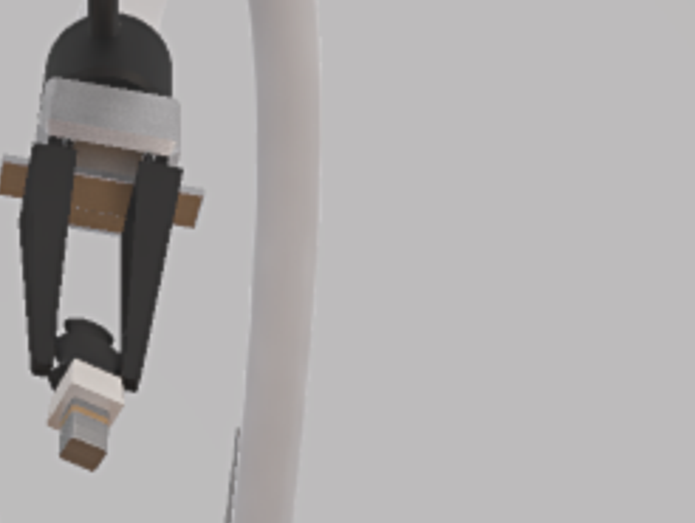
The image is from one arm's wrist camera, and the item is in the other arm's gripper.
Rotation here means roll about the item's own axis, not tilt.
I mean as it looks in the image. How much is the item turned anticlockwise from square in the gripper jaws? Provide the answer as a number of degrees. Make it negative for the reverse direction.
-16
